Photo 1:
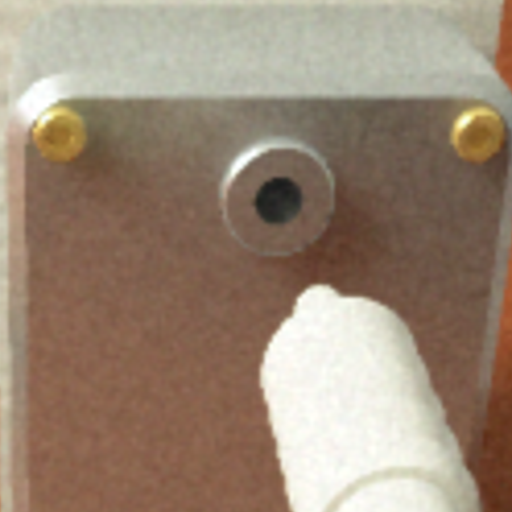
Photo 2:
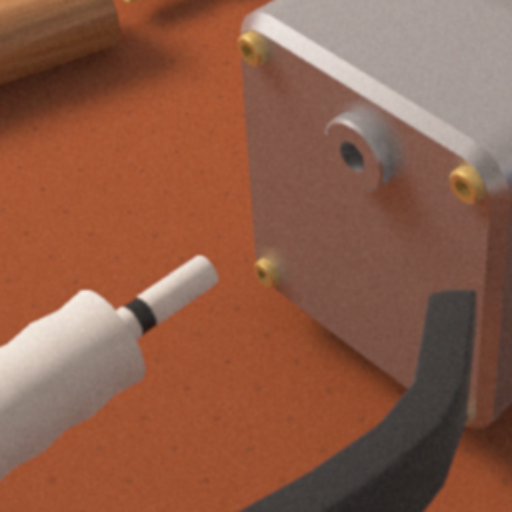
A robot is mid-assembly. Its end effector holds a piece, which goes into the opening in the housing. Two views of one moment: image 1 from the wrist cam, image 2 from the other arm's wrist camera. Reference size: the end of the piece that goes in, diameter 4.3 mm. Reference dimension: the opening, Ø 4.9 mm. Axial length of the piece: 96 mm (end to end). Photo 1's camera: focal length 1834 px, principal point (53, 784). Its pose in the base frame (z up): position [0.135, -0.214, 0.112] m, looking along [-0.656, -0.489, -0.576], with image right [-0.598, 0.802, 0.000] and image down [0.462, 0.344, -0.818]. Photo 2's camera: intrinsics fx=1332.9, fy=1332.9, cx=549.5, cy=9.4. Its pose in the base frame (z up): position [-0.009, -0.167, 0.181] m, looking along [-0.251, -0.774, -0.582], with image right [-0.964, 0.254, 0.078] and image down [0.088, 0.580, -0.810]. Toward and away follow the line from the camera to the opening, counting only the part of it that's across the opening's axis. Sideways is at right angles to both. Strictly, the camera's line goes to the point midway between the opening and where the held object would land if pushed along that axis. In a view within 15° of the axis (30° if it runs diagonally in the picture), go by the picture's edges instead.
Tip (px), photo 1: (319, 308)
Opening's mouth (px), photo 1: (278, 201)
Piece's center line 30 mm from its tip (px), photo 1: (365, 450)
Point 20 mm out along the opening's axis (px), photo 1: (300, 269)
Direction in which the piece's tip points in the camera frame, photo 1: [0.00, -0.58, 0.82]
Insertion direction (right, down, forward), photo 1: [0.00, -0.58, 0.82]
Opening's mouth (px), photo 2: (352, 156)
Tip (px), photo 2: (207, 269)
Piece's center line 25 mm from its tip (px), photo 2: (35, 388)
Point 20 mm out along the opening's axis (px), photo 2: (242, 231)
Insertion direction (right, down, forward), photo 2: [0.62, -0.42, 0.66]
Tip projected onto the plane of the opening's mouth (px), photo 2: (357, 166)
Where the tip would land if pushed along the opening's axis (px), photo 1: (288, 213)
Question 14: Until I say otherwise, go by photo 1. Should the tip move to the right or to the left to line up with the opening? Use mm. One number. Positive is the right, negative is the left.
-0.5
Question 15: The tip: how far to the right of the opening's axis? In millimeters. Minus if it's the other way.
0.5
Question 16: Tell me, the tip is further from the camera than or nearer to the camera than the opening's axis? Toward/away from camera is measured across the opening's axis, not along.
Further
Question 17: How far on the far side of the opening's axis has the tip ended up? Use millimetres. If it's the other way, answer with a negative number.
1.5
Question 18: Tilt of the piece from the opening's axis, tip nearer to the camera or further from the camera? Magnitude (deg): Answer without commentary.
0°
